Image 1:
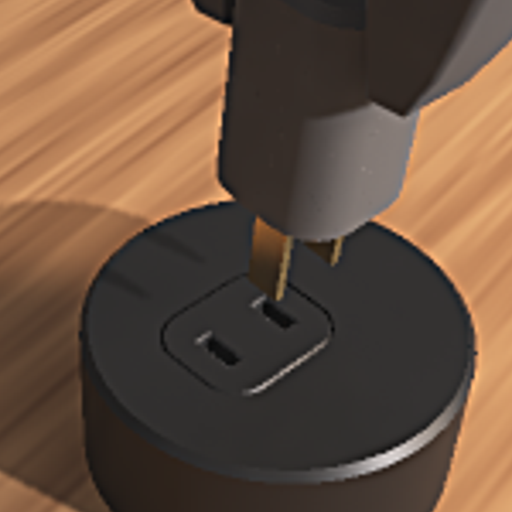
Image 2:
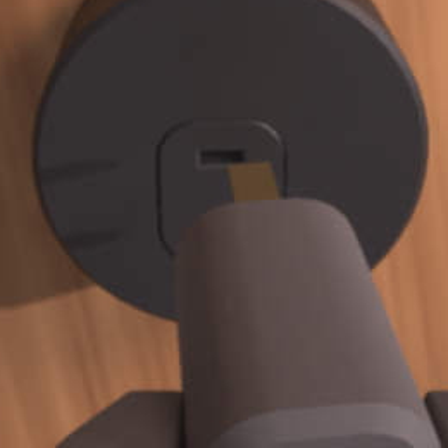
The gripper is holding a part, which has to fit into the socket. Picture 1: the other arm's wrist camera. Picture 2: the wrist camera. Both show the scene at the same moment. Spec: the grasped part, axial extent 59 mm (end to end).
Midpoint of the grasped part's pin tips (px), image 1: [292, 271]
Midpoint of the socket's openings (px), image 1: [247, 330]
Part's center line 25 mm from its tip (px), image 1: [314, 152]
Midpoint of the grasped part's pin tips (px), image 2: [248, 204]
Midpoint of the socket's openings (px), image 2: [221, 193]
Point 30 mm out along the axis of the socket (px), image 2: [227, 305]
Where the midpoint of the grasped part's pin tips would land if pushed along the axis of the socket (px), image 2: [244, 164]
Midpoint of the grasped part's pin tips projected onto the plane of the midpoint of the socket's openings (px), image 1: [286, 328]
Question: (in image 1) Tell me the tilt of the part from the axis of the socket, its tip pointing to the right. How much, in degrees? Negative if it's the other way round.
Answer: -3
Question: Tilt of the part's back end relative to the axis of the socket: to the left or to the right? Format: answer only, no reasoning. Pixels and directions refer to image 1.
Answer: Right
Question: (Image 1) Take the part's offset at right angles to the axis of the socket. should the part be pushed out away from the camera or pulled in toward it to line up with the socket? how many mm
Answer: pulled in toward the camera, 1.4 mm
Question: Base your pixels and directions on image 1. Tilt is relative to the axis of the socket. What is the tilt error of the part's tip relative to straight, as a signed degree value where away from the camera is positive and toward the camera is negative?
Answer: +3°
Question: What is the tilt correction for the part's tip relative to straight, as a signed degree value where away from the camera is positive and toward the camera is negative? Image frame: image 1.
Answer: -3°
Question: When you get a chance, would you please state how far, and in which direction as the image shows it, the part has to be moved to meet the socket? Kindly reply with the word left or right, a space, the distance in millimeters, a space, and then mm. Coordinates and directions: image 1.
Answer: left 6.3 mm
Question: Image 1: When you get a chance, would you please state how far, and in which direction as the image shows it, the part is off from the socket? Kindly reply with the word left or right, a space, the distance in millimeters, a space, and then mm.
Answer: right 6.3 mm
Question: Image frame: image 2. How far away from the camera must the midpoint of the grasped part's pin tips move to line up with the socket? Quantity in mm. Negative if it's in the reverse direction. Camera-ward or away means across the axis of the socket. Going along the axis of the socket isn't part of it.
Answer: 5.0
